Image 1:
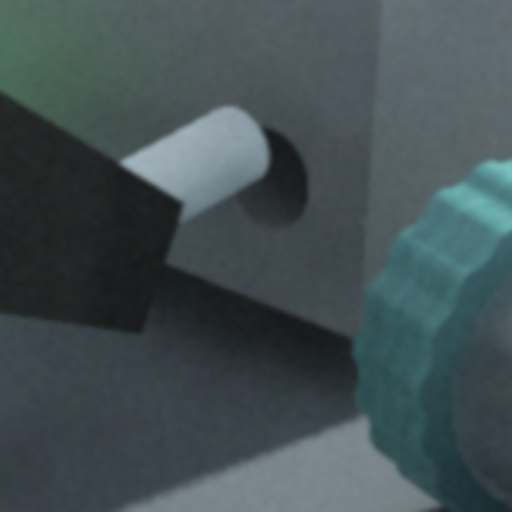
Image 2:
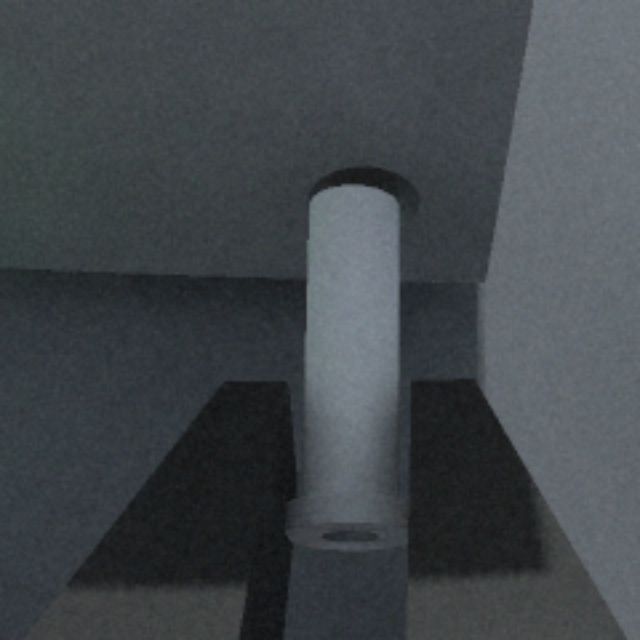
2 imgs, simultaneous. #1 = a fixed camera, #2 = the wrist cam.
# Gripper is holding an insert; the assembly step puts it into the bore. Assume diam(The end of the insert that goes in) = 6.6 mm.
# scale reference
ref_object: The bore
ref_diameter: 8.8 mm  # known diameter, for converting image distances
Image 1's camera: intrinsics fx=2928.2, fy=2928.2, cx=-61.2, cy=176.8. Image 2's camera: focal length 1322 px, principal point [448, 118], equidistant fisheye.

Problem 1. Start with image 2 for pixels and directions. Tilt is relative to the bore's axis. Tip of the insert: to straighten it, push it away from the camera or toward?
Away
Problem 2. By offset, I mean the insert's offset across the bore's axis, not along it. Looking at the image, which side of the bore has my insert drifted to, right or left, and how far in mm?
Left, 0.8 mm
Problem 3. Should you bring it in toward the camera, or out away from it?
Out away from it
